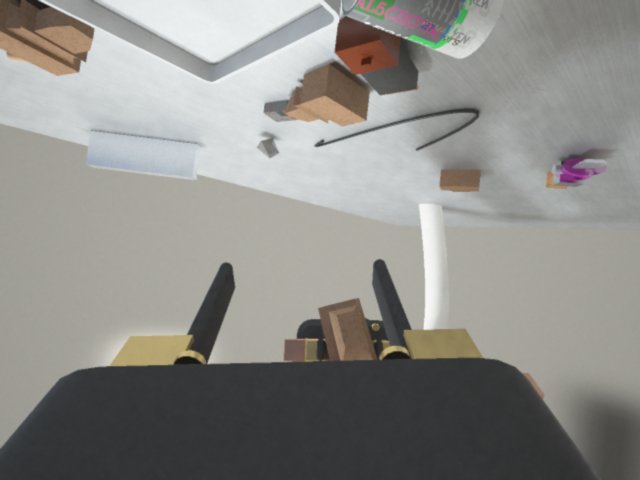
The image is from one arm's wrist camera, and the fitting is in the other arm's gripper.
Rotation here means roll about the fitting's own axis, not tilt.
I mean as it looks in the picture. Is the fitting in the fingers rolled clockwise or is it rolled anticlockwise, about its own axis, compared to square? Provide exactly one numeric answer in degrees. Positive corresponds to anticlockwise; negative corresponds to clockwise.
15.4
